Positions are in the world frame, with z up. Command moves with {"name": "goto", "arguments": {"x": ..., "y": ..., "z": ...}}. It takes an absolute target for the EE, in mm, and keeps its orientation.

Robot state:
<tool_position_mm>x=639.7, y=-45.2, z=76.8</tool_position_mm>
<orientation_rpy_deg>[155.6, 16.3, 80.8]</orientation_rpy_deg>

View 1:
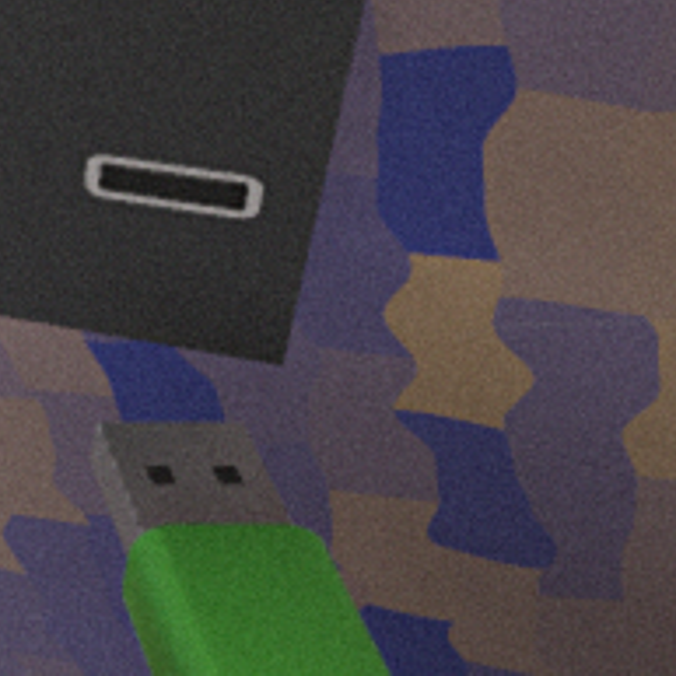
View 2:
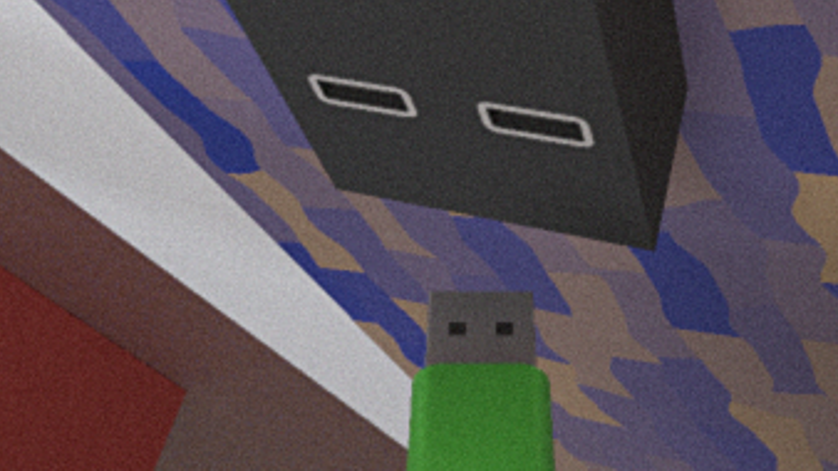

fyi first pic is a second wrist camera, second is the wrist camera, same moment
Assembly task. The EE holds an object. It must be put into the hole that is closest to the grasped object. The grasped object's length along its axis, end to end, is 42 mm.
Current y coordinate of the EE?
-45.2
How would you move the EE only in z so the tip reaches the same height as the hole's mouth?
{"name": "goto", "arguments": {"x": 639.7, "y": -45.2, "z": 52.6}}
